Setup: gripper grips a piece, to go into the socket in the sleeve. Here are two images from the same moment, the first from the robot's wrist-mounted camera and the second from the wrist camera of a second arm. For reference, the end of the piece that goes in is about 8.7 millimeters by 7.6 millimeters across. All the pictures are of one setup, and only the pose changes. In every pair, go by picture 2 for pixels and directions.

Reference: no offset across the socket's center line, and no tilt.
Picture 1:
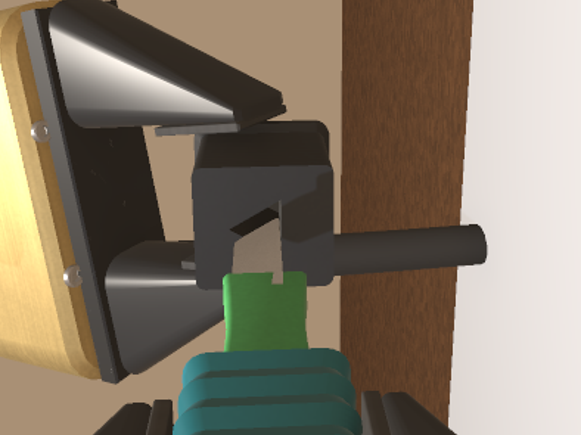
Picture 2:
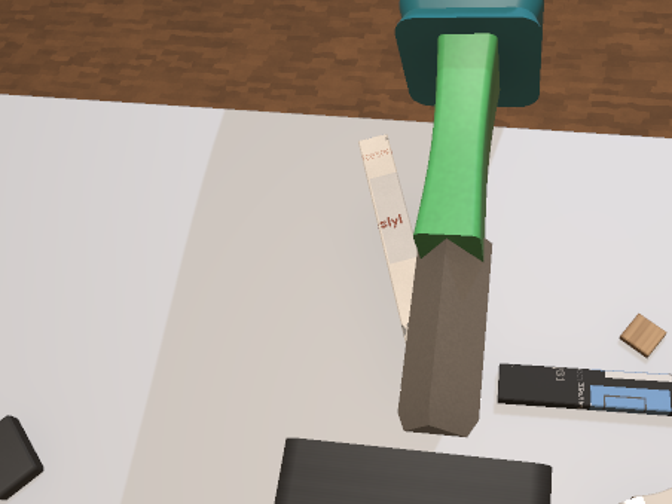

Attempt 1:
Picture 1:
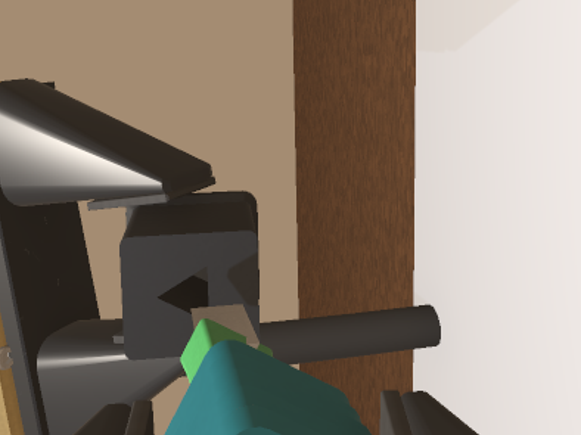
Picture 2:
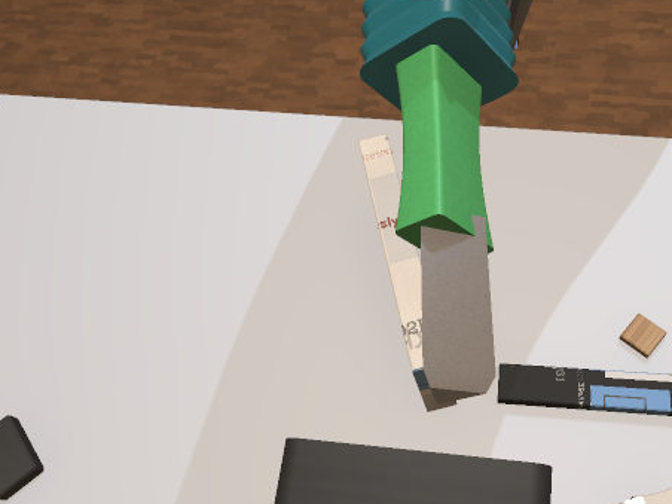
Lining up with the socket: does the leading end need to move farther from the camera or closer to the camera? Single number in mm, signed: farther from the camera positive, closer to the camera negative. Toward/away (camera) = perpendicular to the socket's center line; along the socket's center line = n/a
-4.3

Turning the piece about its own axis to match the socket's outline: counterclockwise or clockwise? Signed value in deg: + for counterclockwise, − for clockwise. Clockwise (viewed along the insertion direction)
30.6

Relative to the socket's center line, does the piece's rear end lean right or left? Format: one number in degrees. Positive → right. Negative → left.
-7.2

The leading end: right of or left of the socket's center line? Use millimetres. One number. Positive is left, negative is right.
-1.5
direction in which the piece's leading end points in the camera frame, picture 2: [0.01, 0.88, -0.48]
